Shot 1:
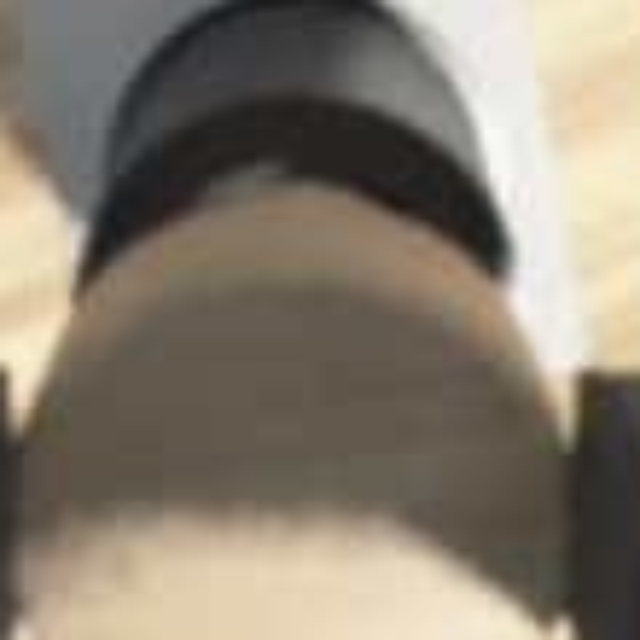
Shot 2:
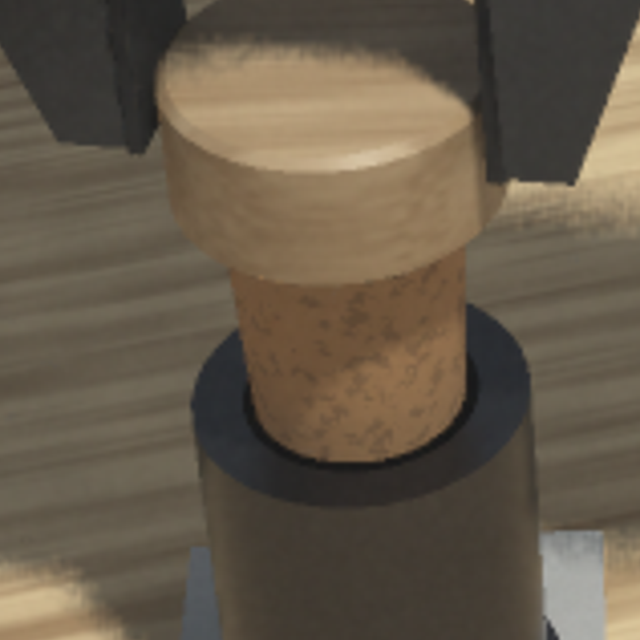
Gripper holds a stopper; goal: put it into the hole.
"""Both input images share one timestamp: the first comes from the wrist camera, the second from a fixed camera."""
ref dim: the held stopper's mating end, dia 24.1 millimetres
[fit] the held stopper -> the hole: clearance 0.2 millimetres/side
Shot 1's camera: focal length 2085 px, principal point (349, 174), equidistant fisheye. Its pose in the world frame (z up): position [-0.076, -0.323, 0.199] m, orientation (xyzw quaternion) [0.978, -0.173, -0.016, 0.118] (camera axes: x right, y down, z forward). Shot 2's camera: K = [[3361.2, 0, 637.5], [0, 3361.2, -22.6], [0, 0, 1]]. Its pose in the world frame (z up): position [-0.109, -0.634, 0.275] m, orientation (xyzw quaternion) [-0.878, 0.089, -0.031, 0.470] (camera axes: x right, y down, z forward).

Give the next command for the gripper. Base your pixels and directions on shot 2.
It's lined up and straight, so slide it straight in.
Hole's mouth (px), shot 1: (297, 318)
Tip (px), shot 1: (296, 321)
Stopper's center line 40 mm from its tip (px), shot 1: (291, 528)
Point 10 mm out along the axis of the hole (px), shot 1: (295, 360)
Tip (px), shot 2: (359, 390)
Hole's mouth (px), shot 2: (361, 391)
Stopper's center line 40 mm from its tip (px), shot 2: (331, 76)
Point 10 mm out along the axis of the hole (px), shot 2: (353, 316)
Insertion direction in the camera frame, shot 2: [0.03, 0.83, 0.56]
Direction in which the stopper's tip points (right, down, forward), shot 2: [0.02, 0.83, 0.56]
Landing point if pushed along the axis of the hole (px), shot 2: (360, 392)
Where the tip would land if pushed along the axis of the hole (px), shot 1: (296, 320)
